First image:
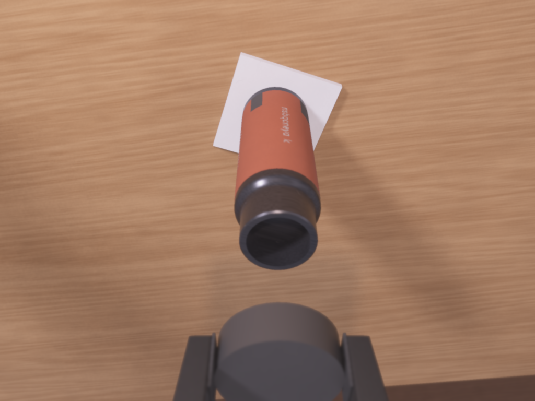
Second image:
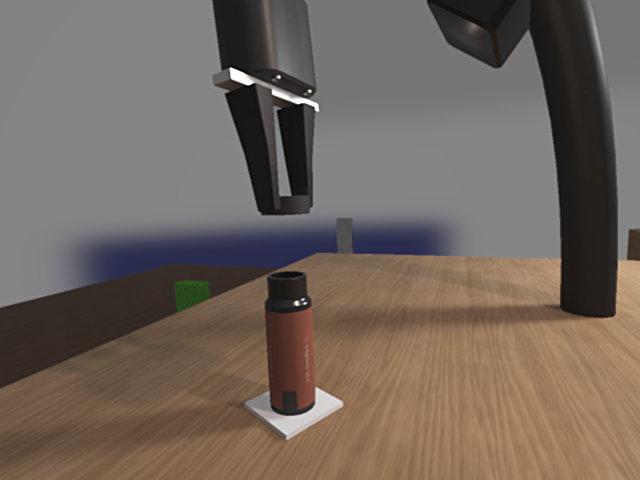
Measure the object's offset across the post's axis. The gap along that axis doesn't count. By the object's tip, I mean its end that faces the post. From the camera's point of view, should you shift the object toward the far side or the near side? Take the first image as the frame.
The far side

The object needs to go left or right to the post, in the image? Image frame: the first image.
Right

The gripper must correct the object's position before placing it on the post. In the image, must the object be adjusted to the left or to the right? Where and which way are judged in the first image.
To the right
